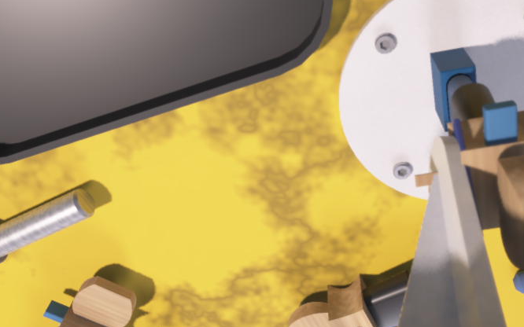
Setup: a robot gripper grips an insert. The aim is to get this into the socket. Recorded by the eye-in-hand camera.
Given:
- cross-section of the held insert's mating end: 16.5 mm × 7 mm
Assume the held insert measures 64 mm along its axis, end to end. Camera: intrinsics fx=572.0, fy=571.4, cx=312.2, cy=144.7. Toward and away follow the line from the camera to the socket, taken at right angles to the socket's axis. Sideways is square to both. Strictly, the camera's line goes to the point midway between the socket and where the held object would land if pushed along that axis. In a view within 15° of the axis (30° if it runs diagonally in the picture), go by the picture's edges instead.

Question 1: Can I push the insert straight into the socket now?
Yes. It's lined up and straight, so guide it straight in.
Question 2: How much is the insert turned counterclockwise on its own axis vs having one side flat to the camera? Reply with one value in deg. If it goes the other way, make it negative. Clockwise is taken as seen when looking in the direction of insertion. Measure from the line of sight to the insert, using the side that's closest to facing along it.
-21
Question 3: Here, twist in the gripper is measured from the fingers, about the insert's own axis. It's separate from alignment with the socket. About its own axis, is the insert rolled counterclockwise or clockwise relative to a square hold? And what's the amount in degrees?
11 degrees counterclockwise
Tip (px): (460, 100)
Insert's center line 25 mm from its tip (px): (482, 141)
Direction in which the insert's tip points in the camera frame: [0.00, -0.48, 0.88]
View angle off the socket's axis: 27 degrees
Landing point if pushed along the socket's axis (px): (460, 100)
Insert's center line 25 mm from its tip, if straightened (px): (482, 140)
